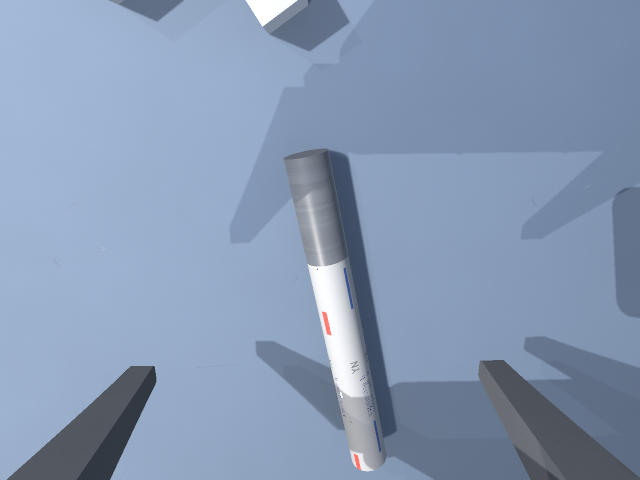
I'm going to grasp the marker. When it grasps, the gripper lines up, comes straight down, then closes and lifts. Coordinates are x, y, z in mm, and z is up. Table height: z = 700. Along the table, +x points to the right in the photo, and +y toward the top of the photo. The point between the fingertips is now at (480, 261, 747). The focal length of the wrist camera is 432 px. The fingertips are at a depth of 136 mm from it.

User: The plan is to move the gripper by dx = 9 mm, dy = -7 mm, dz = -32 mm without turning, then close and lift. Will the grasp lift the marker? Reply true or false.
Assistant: false

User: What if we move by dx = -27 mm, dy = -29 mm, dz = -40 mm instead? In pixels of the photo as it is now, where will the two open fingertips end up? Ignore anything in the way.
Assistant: (132, 372) and (373, 368)

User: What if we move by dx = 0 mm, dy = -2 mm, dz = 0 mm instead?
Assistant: (156, 378) and (478, 373)

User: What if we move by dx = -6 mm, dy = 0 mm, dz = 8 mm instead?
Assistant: (124, 390) and (468, 384)

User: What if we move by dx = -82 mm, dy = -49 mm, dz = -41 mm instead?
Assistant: (14, 409) and (247, 405)

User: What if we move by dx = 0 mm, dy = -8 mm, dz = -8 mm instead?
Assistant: (165, 376) and (466, 371)

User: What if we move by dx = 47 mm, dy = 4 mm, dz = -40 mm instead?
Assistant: (306, 301) and (561, 297)

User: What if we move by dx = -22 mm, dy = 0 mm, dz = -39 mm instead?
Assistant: (134, 313) and (390, 309)

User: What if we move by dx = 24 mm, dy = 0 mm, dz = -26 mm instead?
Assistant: (244, 328) and (517, 324)
